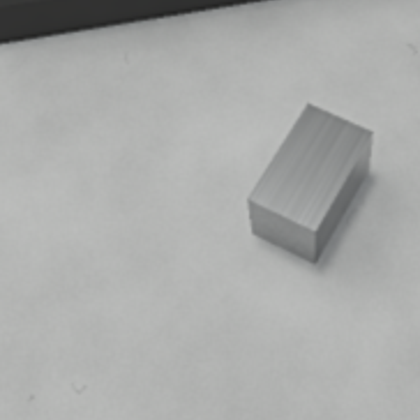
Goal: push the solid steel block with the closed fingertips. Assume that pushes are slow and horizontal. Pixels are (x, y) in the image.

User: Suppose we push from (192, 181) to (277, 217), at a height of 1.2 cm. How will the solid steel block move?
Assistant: It slides, and turns counterclockwise by about 25° (seen from above).
